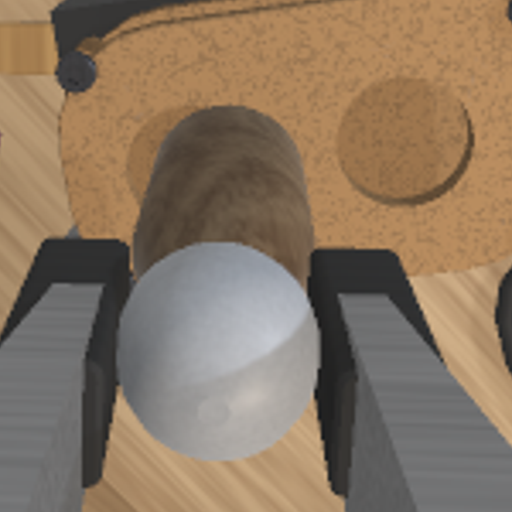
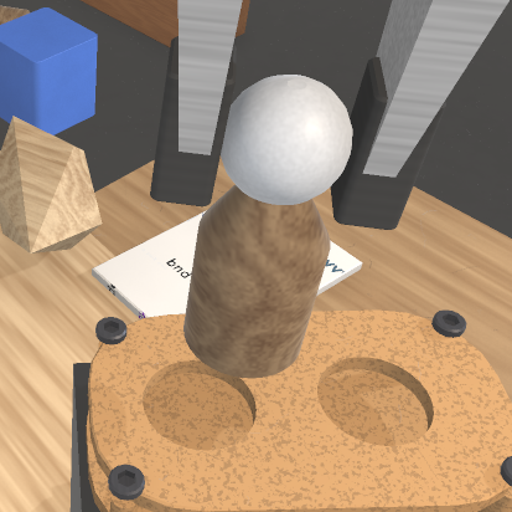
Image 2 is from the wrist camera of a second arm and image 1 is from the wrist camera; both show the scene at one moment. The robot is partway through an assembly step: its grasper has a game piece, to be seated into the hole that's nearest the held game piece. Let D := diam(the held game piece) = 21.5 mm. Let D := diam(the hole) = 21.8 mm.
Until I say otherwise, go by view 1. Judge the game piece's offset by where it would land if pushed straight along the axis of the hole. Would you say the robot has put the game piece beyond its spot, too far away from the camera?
No
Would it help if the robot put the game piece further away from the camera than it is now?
Yes
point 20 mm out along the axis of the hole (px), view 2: (212, 332)
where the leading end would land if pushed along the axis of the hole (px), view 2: (230, 386)
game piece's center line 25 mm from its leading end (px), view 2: (264, 231)
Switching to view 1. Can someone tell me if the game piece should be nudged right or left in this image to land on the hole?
It should be nudged left.
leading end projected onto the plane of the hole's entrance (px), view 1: (230, 140)
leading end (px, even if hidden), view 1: (228, 175)
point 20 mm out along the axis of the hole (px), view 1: (183, 223)
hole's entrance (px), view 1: (193, 169)
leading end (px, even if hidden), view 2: (241, 335)
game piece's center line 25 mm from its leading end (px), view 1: (223, 257)
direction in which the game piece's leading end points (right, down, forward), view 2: [0.00, 0.71, 0.70]
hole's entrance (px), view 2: (199, 403)
